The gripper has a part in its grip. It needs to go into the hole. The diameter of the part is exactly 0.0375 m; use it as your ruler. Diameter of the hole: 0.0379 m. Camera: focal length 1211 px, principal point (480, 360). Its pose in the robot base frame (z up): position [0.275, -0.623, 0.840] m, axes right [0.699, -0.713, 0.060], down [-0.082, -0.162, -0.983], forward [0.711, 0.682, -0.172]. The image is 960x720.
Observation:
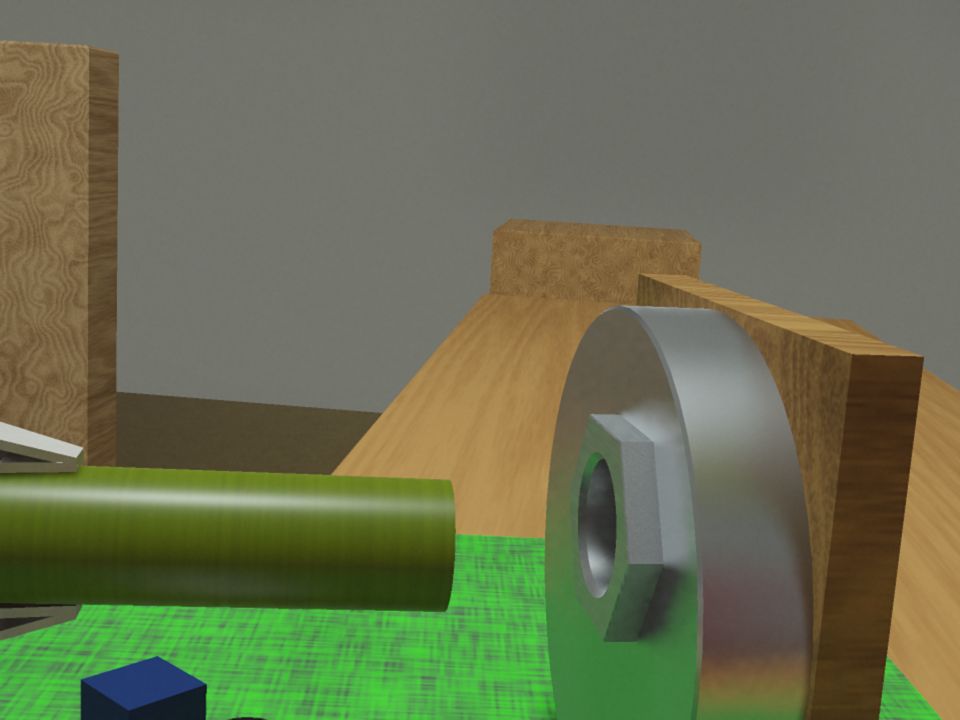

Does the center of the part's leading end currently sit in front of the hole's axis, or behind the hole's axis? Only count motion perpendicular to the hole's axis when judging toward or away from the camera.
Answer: behind
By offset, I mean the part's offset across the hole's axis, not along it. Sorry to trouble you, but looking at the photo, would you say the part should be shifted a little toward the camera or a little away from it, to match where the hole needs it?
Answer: toward
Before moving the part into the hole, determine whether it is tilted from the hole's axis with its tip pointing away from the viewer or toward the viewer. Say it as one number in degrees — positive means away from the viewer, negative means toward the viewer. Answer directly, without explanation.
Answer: -0.9
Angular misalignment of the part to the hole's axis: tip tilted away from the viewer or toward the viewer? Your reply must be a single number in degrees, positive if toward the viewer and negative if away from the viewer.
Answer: 0.9
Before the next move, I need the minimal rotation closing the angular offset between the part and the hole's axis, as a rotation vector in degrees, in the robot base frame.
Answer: [-1, -1, 1]
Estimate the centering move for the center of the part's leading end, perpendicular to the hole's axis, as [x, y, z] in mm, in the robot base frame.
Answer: [-1.0, -1.4, 7.0]
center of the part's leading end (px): (446, 545)
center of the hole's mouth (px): (596, 524)
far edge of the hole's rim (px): (579, 524)
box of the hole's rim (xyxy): [579, 459, 614, 590]
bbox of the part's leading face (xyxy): [437, 479, 455, 612]
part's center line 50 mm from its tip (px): (269, 540)
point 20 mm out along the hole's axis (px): (528, 524)
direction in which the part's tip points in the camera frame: [0.99, 0.05, 0.15]
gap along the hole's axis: 43.2 mm
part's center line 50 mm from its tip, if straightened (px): (268, 544)
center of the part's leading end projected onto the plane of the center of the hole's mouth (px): (592, 545)
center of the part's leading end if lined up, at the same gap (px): (448, 523)
